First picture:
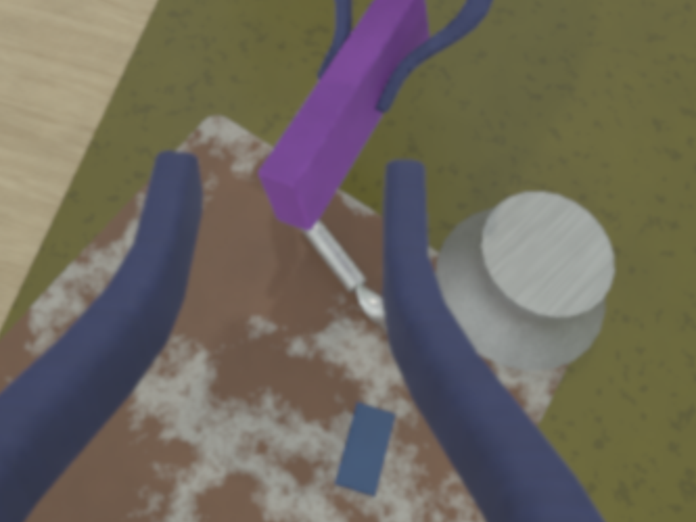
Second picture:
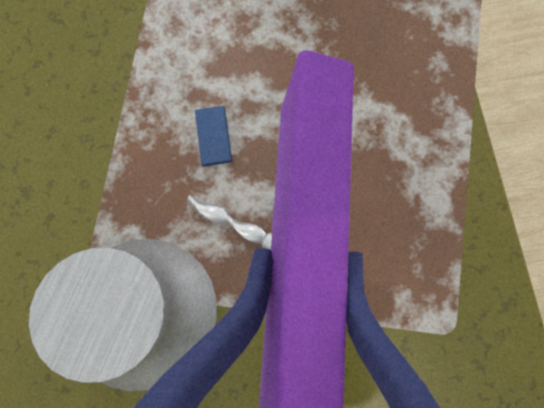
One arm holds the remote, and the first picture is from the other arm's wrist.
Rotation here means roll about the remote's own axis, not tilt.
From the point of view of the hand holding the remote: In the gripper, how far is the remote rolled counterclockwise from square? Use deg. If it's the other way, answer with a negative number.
-18

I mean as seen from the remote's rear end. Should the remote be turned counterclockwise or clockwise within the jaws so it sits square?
Counterclockwise

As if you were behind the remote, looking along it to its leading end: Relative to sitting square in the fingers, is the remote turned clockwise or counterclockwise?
Clockwise

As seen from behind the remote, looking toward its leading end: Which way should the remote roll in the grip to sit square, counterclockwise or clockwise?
Counterclockwise
